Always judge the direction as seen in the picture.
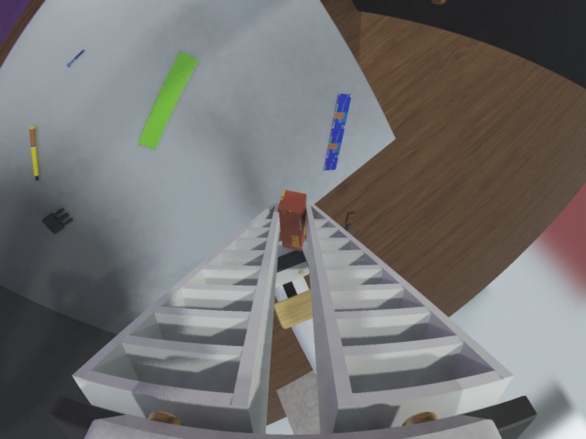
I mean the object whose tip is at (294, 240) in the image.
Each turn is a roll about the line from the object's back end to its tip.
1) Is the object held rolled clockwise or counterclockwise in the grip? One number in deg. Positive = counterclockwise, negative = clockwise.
-14
